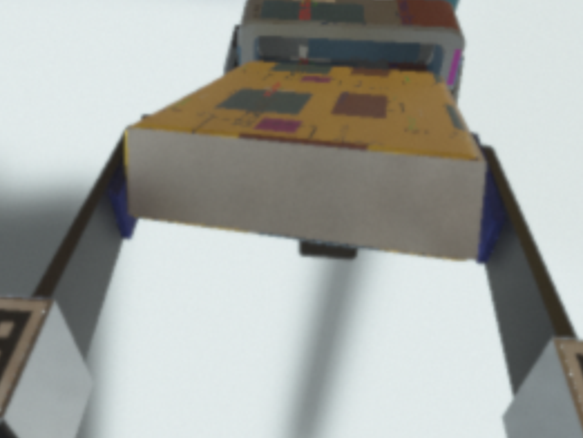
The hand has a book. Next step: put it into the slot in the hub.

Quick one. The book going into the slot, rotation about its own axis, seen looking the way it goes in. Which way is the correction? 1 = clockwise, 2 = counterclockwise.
1
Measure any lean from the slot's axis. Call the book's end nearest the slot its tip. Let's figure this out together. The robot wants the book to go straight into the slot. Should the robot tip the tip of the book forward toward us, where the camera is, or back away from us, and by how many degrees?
Forward toward us, 28.6 degrees.
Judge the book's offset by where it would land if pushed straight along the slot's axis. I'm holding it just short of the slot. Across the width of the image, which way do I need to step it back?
To the right.
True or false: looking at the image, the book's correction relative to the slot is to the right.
True
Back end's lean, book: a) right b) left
b
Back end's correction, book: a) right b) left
a
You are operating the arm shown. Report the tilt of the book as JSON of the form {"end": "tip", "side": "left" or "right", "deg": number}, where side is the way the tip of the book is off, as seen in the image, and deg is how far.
{"end": "tip", "side": "right", "deg": 5.8}
